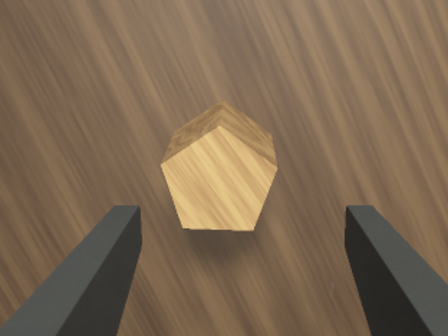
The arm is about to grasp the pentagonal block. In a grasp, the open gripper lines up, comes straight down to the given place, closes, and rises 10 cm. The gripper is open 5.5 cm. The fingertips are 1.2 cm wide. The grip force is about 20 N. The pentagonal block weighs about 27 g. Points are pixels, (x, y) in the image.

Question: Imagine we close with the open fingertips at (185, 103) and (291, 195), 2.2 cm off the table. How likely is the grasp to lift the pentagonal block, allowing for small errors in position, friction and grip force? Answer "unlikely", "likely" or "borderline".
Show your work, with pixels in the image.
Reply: Way in: clear.
The fingers overlap it by 1.9 cm from their tips.
Width at the pads: 3.5 cm
Once gripped, the pads press on it about 20° from head-on.
Weight: about 27 g
Center of mass: (220, 164), 0.9 cm horizontally from the middle of where it's gripped
The pads can hold that.
Answer: likely
